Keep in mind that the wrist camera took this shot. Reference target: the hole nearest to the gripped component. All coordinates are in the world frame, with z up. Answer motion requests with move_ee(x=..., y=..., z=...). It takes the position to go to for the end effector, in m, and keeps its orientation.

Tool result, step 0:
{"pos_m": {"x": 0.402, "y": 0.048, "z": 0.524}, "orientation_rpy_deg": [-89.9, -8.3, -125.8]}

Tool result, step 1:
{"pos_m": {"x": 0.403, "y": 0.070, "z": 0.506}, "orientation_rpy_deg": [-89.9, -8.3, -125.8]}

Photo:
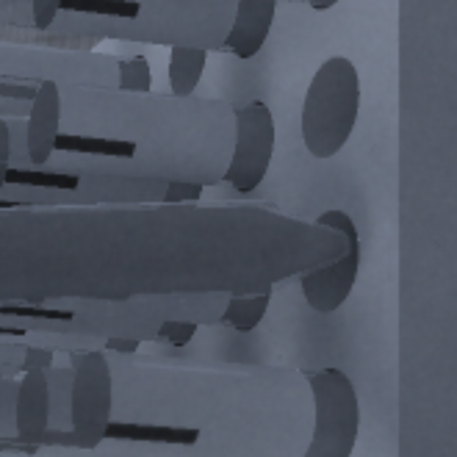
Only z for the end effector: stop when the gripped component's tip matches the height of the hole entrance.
move_ee(x=0.403, y=0.070, z=0.506)

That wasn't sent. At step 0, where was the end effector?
{"x": 0.402, "y": 0.048, "z": 0.524}

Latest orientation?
[-89.9, -8.3, -125.8]
